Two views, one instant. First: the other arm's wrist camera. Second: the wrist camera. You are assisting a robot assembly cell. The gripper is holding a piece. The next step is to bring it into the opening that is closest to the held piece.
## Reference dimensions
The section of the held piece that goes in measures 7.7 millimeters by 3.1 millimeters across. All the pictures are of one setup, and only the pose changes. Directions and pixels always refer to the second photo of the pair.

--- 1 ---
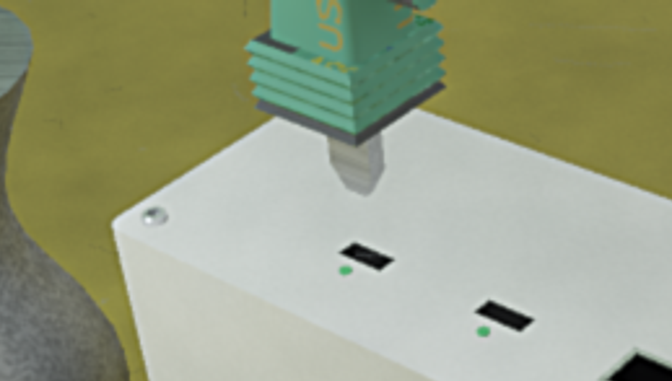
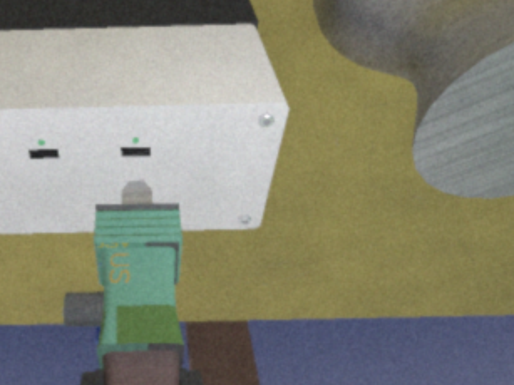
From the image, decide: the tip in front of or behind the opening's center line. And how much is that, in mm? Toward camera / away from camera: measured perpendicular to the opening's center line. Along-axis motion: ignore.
0.0 mm

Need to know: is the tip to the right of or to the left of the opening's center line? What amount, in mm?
0.0 mm
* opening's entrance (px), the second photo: (135, 151)

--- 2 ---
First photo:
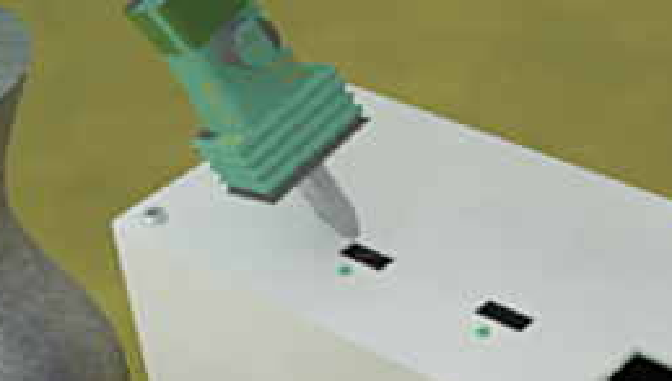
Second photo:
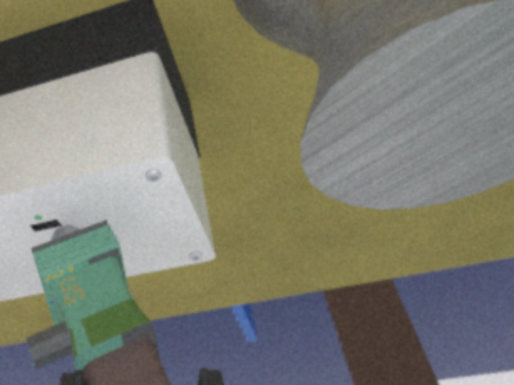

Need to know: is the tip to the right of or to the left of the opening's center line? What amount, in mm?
4.6 mm right
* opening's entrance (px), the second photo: (45, 225)
